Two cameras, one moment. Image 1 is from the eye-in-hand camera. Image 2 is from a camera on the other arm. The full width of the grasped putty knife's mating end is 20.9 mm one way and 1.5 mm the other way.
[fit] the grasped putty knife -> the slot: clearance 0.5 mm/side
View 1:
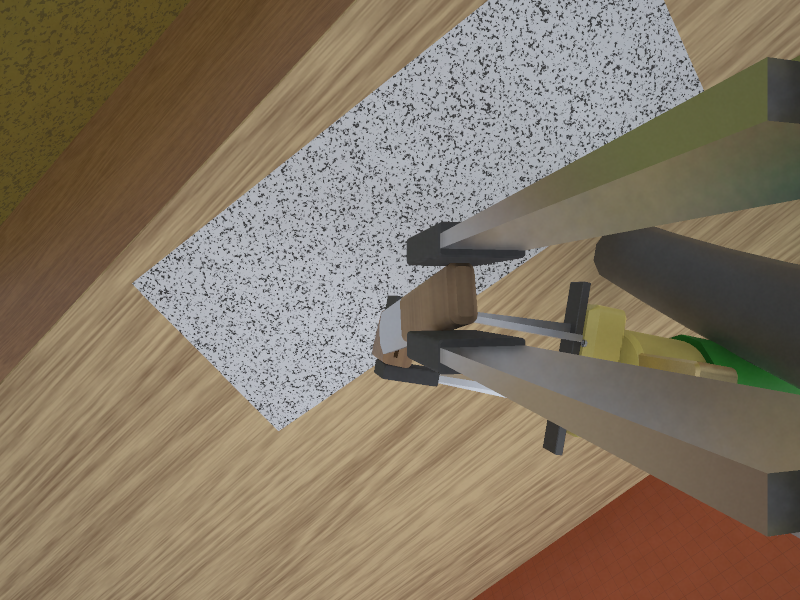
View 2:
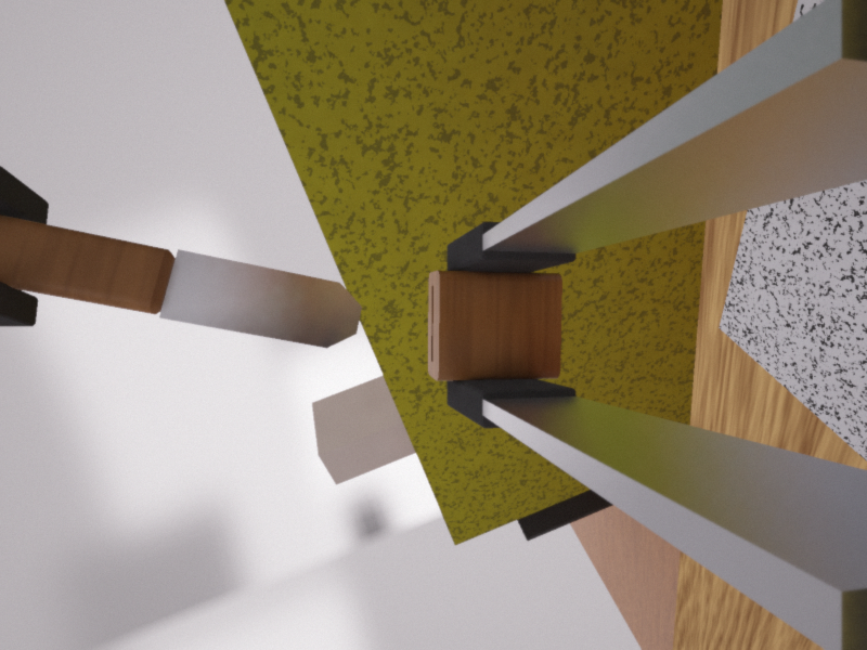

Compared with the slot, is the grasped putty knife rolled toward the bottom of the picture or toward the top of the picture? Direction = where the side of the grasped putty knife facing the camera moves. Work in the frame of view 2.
up
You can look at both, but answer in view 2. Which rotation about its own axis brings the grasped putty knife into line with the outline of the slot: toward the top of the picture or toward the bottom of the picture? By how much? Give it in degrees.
13.5° down
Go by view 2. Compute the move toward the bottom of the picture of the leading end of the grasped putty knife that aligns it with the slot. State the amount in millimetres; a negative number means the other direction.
1
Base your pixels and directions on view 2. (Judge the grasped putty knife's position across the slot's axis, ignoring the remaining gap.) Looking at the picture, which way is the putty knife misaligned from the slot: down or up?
Up
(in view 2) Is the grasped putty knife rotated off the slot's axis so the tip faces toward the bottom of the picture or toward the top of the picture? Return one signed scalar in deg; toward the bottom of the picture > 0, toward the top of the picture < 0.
10.9
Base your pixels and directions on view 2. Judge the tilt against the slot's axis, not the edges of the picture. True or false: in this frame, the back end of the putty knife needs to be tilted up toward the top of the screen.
False
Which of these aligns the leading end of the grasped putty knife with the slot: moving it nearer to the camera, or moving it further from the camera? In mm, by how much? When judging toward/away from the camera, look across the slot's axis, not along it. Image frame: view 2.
15 mm nearer
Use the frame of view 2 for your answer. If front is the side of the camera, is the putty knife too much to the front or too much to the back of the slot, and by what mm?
Too much to the back, 15 mm.
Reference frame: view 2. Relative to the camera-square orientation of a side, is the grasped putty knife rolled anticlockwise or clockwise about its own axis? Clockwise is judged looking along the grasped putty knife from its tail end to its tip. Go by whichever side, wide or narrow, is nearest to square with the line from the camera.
anticlockwise
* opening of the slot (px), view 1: (399, 338)
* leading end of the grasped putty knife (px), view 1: (380, 335)
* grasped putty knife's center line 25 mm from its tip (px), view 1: (392, 328)
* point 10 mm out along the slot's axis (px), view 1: (403, 340)
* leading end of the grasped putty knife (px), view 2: (359, 320)
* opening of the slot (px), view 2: (432, 323)
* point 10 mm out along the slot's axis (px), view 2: (397, 323)
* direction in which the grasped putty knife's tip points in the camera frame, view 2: [0.97, 0.19, 0.18]
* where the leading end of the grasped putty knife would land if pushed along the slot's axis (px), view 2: (423, 320)
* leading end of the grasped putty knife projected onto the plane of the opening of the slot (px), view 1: (373, 332)
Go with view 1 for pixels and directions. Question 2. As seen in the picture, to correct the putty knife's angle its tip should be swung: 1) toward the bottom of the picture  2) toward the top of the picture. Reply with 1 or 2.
2
